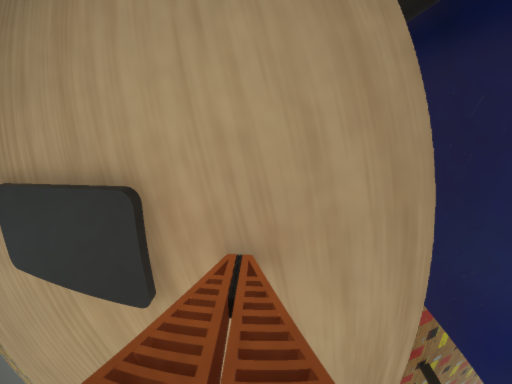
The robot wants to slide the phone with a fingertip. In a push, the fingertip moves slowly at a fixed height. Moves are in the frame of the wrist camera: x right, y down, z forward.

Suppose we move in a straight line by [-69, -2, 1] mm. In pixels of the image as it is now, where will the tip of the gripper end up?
[124, 252]

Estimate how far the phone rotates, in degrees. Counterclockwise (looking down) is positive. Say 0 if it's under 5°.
0
